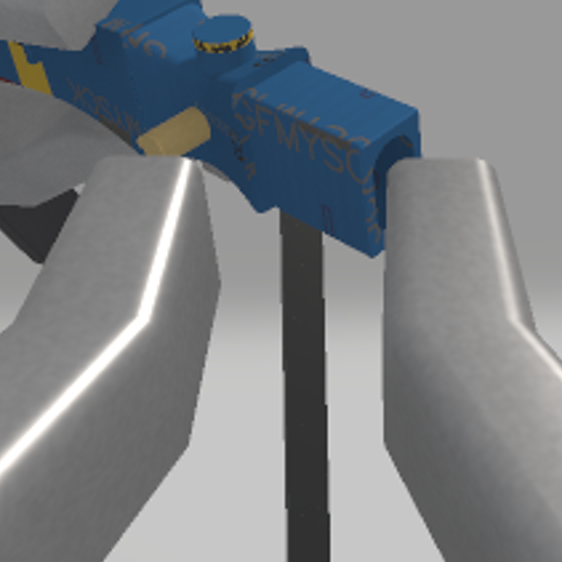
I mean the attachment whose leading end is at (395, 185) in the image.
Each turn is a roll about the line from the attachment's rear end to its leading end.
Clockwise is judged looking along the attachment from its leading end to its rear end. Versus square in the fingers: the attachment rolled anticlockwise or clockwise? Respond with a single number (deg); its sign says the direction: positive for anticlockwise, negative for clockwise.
-20
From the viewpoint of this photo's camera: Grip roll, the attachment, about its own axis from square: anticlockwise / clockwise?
clockwise
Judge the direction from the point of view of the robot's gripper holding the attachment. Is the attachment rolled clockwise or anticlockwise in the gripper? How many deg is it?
20° anticlockwise
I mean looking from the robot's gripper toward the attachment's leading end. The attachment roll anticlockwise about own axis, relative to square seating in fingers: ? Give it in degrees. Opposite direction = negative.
20
